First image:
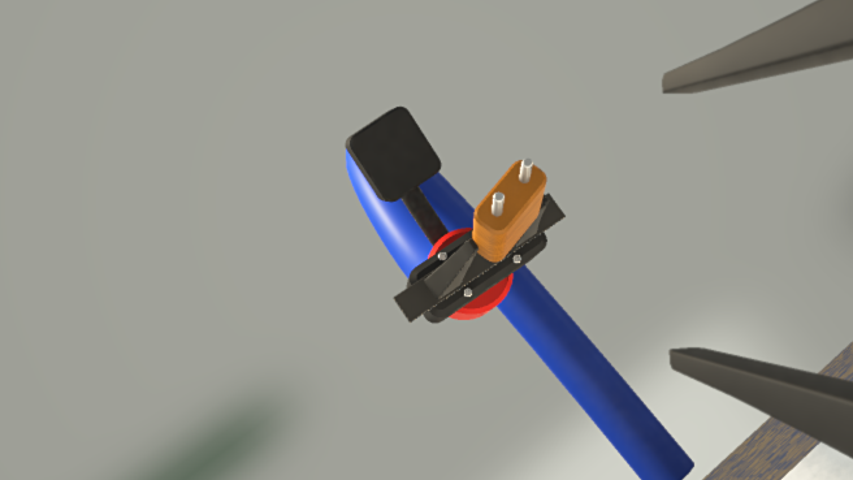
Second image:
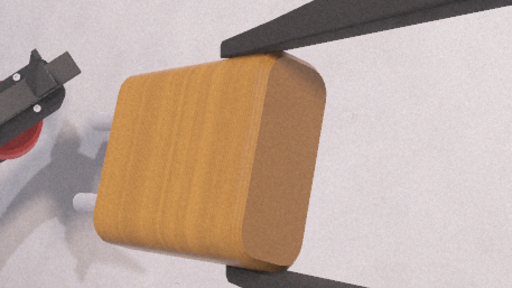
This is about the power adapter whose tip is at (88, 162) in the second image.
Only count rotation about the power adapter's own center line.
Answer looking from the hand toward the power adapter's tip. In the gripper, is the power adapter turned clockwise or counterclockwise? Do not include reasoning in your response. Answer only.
clockwise

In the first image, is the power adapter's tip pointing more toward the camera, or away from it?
toward

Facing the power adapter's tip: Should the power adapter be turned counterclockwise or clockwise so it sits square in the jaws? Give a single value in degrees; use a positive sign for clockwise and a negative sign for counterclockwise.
16.3
